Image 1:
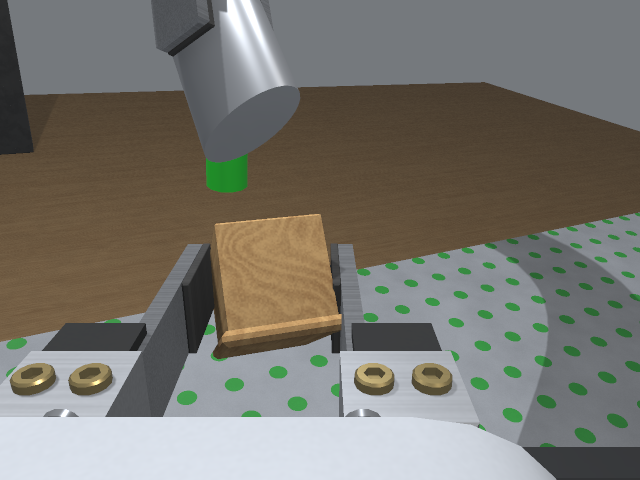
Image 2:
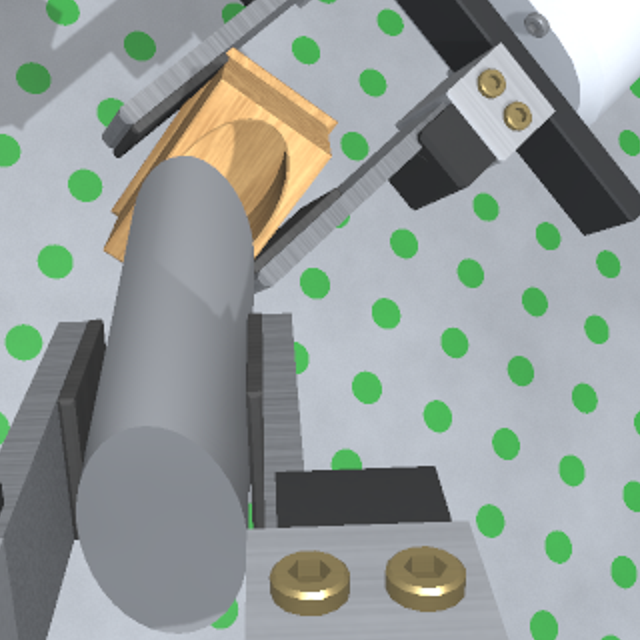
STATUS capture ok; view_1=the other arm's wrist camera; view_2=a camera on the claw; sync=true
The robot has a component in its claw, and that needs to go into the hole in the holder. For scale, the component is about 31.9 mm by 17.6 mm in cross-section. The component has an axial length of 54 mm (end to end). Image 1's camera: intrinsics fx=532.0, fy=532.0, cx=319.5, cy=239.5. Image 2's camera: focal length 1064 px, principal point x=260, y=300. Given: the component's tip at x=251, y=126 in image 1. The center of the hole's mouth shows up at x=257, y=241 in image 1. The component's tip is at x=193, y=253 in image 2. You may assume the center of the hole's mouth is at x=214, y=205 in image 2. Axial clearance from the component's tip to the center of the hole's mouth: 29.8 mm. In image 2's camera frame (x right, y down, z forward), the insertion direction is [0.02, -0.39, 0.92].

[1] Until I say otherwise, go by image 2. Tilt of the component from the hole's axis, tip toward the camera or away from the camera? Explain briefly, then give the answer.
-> If it were straight, the component would be seen about 21° from end-on
It's seen about 34° from end-on
Its tail end leans 34 - 21 = 13° away from the camera, so its tip points toward the camera
=> Toward
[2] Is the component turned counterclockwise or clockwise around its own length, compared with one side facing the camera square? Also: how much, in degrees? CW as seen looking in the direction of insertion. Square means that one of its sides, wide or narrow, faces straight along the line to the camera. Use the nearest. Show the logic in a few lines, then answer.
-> Across its tip, its midline runs from x=133, y=255 to x=253, y=250
Square to the camera, that would run from x=133, y=246 to x=253, y=259
So it's rolled about 11° counterclockwise
=> 11° counterclockwise
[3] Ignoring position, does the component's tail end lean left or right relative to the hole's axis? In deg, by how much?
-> 4° right
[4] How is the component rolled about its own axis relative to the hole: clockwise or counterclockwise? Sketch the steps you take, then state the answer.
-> Across its tip, its midline runs from x=133, y=255 to x=253, y=250
Matched to the hole, that would run from x=141, y=223 to x=243, y=281
So it's rolled about 39° counterclockwise
=> Counterclockwise
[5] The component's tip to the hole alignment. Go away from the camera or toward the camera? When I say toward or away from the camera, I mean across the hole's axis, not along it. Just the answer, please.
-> Away
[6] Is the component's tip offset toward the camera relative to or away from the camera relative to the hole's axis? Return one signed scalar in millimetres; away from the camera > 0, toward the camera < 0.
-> -2.0
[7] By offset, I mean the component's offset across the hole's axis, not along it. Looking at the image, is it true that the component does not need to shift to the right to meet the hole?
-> No
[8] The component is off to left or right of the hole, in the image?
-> Left
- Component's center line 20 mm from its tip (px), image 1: x=228, y=67
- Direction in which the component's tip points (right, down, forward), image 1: [0.34, 0.87, -0.36]
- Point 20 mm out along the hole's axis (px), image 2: x=207, y=245
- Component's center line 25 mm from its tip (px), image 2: x=181, y=363
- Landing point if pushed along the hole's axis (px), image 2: x=207, y=192
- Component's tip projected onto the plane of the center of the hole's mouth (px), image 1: x=268, y=239
